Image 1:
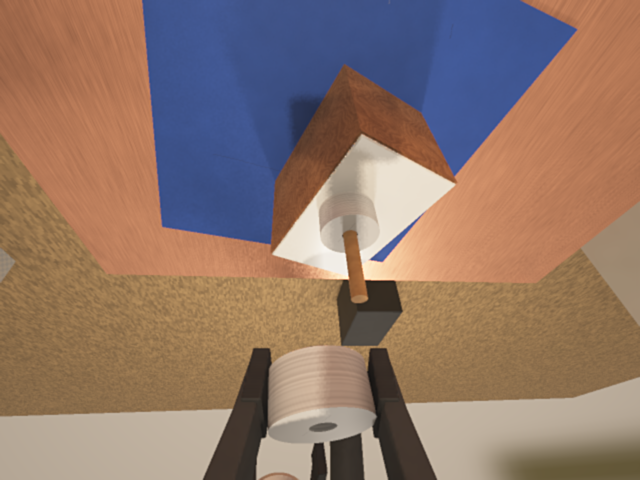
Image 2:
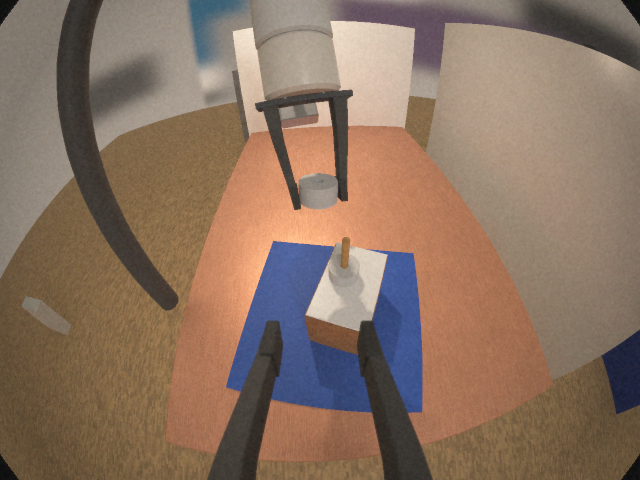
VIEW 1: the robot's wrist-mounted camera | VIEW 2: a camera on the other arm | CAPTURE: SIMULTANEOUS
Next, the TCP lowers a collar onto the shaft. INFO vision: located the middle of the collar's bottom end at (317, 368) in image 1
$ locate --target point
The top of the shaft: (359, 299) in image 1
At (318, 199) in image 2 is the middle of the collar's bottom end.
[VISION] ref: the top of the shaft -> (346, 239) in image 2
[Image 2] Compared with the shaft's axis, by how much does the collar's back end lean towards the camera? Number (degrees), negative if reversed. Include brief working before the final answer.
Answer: If it were straight, the collar would be seen about 53° from end-on
It's seen about 61° from end-on
Its back end leans 61 - 53 = 8° away from the camera, so its leading end points towards the camera
So: -8
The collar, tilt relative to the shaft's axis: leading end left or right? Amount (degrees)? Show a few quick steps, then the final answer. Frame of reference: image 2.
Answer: Leading end at (318, 199)
20 mm back along its center line: (318, 181)
If it were straight, that would be at (317, 182)
The difference has a component of 0.6 px right
At about 1.06 px/mm, that's 0.6 / 1.06 = 0.6 mm
Its back end leans asin(0.6 / 20) = 2° that way, so its leading end points left
So: 2° left
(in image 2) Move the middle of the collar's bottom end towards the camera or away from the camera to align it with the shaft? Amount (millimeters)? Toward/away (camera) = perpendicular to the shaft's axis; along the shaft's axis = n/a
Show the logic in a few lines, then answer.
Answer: Image 2: leading end at (318, 199), shaft at (346, 239)
Image 1: leading end at (317, 368), shaft at (359, 299)
Let g be the gap along the axis, d the offset away from image 2's camera, and s the offset to the right in image 2
s ≈ -28.7 mm
In image 2 it looks 37.7 mm out along the axis: 0.68 g + 0.73 d + 0.06 s = 37.7
In image 1 it looks 24.5 mm out along the axis: 0.89 g - 0.43 d + 0.18 s = 24.5
Solving: g = 41.0 mm, d = 15.8 mm
So: 15.8 mm towards
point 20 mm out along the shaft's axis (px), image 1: (364, 335)
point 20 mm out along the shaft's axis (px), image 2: (347, 226)
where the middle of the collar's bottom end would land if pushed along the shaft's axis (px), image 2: (319, 229)
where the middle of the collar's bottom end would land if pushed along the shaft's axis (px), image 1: (313, 279)
